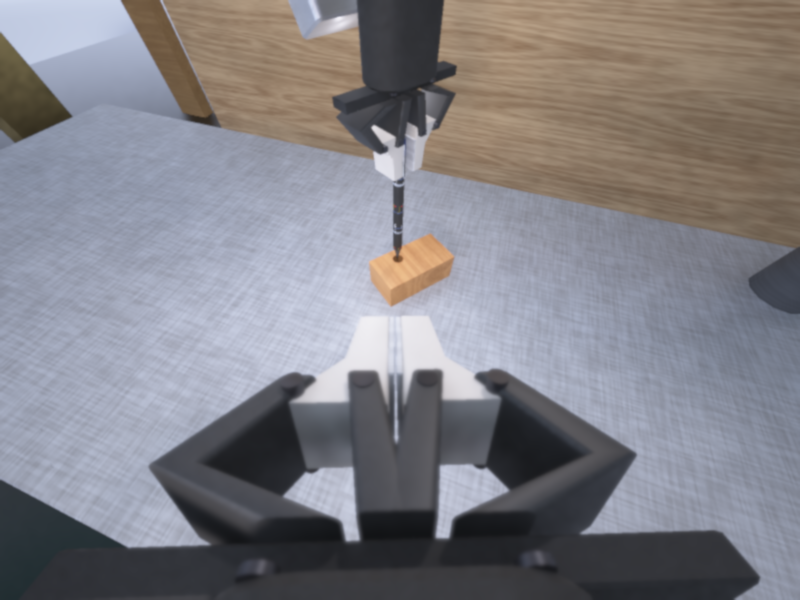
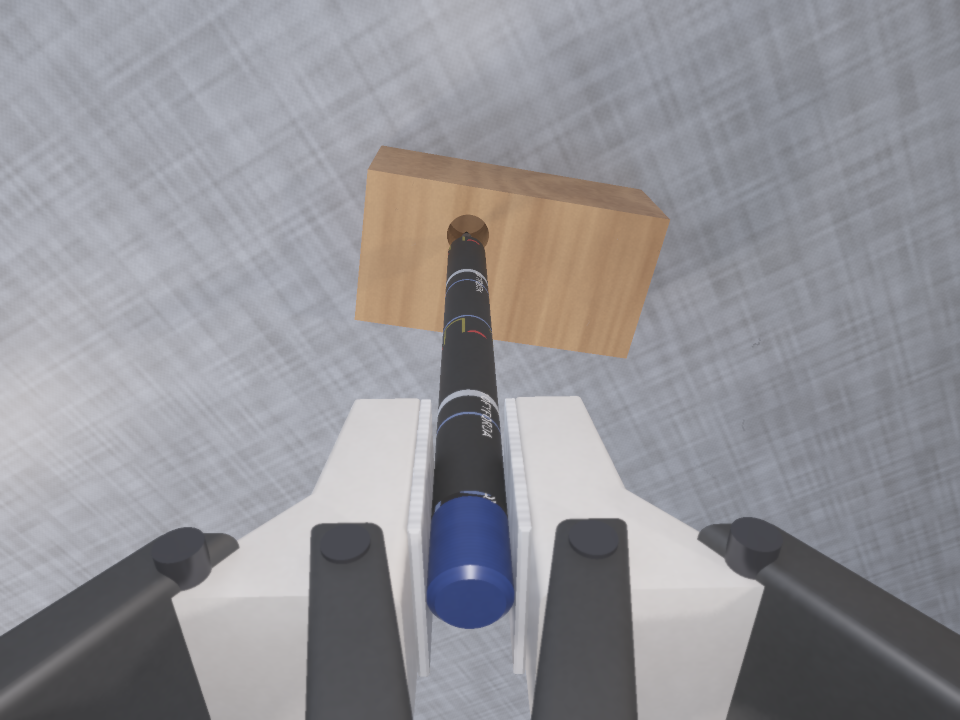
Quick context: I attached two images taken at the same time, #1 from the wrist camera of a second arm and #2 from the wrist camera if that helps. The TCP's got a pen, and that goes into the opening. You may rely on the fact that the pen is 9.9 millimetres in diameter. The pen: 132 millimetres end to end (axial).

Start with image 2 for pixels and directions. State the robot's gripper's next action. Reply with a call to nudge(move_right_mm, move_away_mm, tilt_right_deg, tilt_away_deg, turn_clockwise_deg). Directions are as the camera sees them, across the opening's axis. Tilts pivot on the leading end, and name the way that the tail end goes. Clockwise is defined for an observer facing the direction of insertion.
nudge(0.4, 0.6, 0, 0, 0)
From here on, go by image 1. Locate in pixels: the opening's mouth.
x=398, y=258
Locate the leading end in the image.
x=397, y=258
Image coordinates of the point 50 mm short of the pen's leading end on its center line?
x=398, y=224
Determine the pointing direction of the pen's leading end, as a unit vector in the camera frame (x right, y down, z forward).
[-0.02, 0.56, 0.83]
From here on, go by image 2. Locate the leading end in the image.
x=466, y=233
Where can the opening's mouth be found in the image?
x=467, y=235
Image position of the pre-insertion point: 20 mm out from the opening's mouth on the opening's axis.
x=468, y=259
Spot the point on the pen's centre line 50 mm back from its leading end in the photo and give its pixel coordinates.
x=467, y=303
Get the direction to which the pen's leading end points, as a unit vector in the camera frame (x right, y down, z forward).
[-0.02, -0.48, 0.88]
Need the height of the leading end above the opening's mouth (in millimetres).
0.2 mm
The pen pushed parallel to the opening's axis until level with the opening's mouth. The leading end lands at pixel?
x=466, y=233
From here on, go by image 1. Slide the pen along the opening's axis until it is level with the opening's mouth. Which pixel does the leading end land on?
x=397, y=258
